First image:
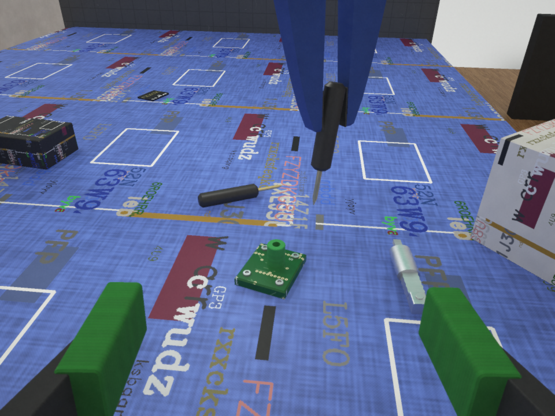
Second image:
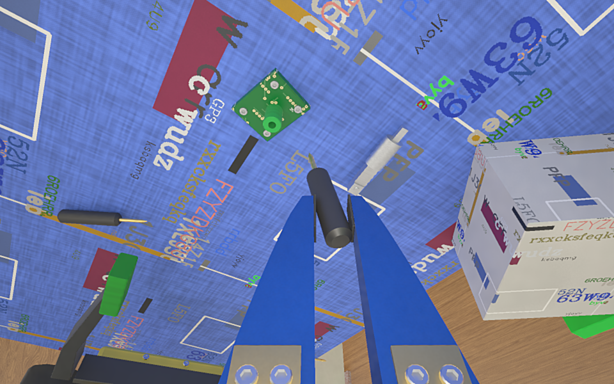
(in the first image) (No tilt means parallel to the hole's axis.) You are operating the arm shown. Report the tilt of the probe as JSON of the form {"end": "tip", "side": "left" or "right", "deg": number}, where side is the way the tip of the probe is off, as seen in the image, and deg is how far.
{"end": "tip", "side": "left", "deg": 6}
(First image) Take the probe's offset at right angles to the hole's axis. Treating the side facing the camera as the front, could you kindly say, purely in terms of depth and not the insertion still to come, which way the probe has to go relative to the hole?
Toward the front
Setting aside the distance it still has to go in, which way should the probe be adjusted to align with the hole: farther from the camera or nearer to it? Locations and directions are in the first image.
Nearer
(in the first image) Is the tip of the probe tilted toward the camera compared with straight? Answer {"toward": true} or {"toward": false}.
{"toward": true}
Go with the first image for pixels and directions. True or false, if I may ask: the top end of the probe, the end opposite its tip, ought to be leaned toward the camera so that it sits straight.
True
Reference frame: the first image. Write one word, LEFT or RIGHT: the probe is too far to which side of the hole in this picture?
RIGHT
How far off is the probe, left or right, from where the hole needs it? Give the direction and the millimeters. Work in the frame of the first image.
20 mm right
